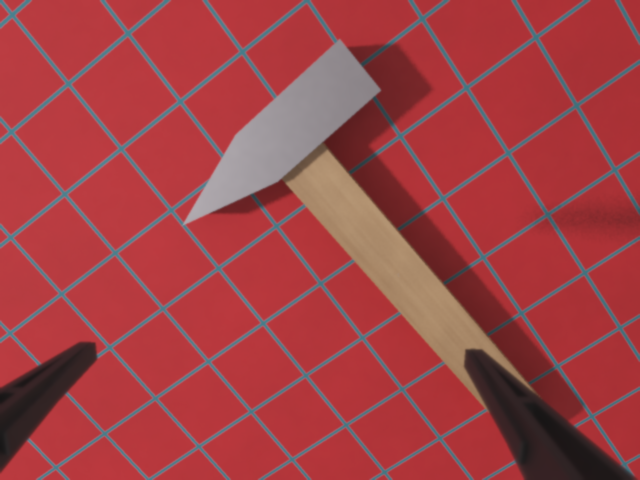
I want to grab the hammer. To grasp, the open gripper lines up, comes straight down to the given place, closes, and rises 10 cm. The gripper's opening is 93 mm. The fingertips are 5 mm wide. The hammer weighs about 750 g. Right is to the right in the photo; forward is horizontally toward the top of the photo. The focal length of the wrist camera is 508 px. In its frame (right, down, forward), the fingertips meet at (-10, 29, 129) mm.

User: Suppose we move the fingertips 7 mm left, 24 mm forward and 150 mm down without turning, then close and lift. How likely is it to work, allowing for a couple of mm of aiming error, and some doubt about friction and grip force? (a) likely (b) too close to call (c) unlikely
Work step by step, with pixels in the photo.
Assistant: Open fingertips: (202, 182) and (377, 185)
Their height above the table: 15 mm
Way in: clear.
The fingers overlap it by 15 mm from their tips.
They meet a corner or a slope.
That's too steep for friction to hold.
Answer: c

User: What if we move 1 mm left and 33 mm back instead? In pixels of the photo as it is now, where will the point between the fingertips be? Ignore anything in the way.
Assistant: (278, 465)

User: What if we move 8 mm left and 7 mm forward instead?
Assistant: (247, 328)

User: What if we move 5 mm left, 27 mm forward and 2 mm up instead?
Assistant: (257, 253)
